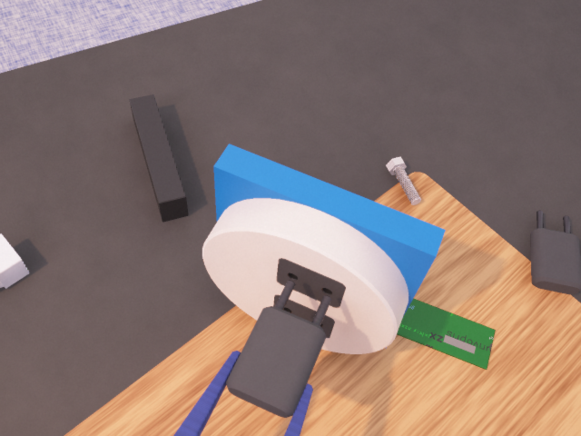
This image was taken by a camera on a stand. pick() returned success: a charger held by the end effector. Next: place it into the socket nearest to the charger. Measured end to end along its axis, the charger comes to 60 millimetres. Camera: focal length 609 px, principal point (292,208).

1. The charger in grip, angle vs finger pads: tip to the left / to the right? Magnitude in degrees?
1.1 deg left

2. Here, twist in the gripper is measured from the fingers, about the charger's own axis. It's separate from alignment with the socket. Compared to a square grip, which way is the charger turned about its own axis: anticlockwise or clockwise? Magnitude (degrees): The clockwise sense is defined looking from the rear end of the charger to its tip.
0.0 deg

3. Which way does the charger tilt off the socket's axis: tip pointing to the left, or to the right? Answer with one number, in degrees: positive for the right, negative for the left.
-0.8

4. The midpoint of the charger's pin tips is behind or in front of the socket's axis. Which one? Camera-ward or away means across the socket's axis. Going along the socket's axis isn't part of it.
in front

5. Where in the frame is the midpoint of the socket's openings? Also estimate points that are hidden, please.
(309,283)

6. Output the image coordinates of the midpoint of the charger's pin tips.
(309,289)

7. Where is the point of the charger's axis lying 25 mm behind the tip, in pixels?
(289,333)

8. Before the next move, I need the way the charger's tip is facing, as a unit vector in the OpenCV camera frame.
[0.39, -0.75, 0.54]

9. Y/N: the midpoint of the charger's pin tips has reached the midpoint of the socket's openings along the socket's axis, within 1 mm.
no

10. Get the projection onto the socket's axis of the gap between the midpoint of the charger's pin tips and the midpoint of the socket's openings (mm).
8.4

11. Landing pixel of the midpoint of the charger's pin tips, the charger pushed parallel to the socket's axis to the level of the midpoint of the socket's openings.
(316,275)
